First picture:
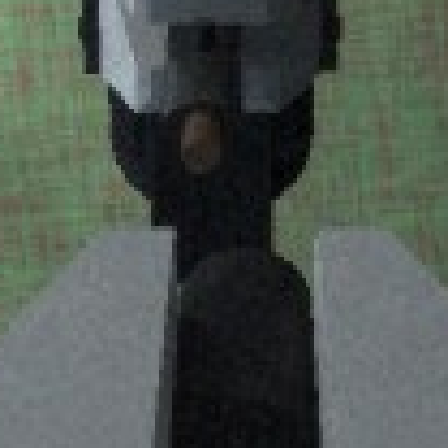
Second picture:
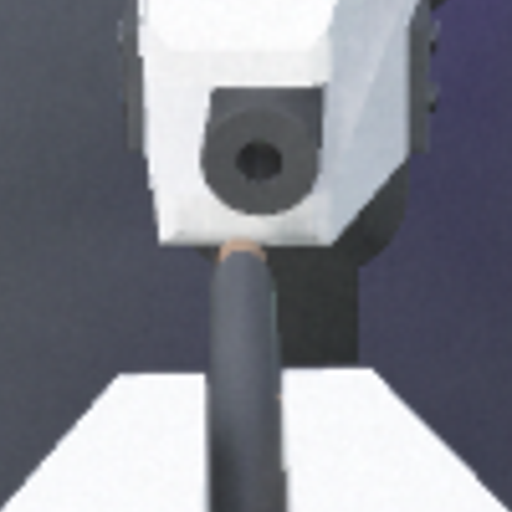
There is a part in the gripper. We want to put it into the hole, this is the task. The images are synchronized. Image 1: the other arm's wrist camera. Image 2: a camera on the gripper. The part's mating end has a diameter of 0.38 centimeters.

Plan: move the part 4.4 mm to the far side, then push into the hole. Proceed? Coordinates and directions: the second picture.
No. Tilt the part's rear end 4° left, pivoting on its tip. Then make that move, and push it straight in.
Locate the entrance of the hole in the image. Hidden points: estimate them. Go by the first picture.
(245, 304)
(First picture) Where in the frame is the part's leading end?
(201, 156)
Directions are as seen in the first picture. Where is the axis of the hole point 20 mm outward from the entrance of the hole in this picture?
(245, 199)
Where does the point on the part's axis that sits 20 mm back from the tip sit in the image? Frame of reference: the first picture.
(203, 89)
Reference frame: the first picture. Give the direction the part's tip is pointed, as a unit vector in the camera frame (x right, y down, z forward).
[0.01, 0.42, -0.91]
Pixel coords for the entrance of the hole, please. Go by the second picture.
(259, 162)
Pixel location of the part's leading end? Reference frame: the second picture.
(241, 257)
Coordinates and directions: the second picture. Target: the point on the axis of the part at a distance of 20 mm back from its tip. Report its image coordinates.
(244, 367)
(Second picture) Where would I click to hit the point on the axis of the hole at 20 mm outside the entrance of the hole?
(247, 252)
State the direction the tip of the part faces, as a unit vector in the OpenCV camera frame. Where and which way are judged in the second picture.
[-0.03, -0.50, 0.87]
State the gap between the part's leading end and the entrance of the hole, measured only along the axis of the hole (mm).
30.0
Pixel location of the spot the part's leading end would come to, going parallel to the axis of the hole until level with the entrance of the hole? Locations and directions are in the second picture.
(260, 120)
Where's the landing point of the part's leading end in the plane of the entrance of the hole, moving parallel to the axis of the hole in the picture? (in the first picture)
(195, 306)
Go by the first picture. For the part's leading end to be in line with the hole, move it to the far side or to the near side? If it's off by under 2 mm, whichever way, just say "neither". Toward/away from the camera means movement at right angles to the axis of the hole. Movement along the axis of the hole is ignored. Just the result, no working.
neither
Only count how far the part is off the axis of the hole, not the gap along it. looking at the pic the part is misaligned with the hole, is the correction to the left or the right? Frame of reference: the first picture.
to the right
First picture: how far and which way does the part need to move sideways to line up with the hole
4.4 mm right
